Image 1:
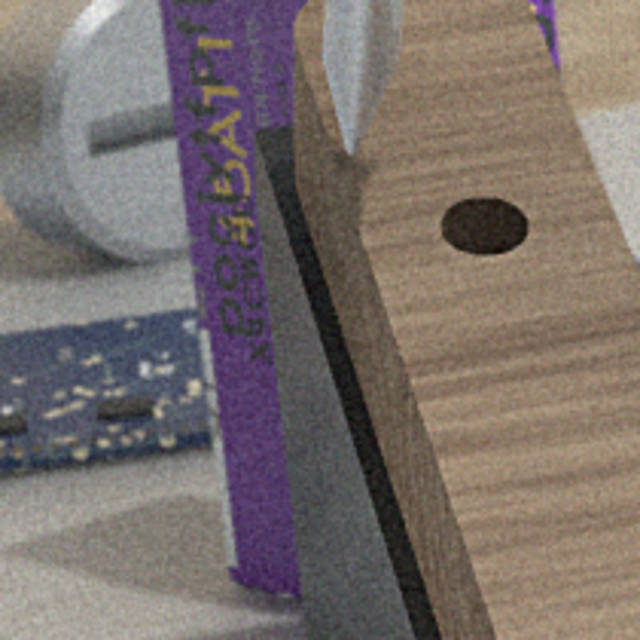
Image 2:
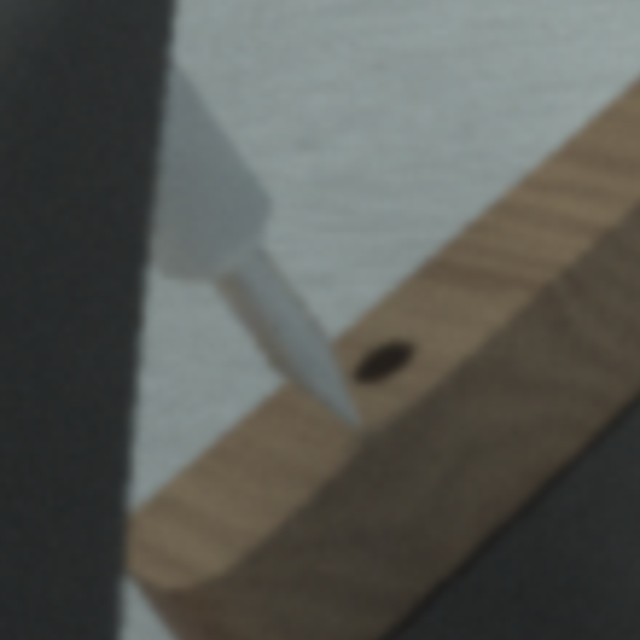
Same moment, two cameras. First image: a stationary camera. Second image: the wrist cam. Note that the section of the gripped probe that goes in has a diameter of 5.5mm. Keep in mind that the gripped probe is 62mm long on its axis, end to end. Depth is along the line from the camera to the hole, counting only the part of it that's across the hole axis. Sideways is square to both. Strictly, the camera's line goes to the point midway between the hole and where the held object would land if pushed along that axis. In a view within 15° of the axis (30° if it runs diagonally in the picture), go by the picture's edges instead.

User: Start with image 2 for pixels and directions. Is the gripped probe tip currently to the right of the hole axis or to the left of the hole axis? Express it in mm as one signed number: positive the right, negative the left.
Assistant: -5.0
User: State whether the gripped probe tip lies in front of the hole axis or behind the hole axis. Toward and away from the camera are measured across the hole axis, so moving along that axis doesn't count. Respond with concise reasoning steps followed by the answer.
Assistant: Image 2: tip at (355, 425), hole at (384, 361)
Image 1: tip at (352, 151), hole at (484, 226)
Let g be the gap along the axis, d the offset away from image 2's camera, and s the offset to the right in image 2
s ≈ -5.0 mm
In image 2 it looks -3.3 mm out along the axis: 0.89 g + 0.45 d + 0.01 s = -3.3
In image 1 it looks -9.7 mm across the axis (right is positive): 1.0 d - 0.09 s = -9.7
Solving: g = 1.5 mm, d = -10.1 mm
=> In front
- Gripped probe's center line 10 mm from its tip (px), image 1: (362, 34)
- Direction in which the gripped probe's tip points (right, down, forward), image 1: [-0.01, 0.70, 0.71]
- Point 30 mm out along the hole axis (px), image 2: (216, 77)
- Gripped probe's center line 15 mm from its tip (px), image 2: (252, 287)
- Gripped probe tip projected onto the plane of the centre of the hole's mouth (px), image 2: (364, 439)
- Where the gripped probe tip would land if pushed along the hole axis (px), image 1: (352, 167)
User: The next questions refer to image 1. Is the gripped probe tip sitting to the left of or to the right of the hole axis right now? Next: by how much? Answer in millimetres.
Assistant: 9.6 mm left
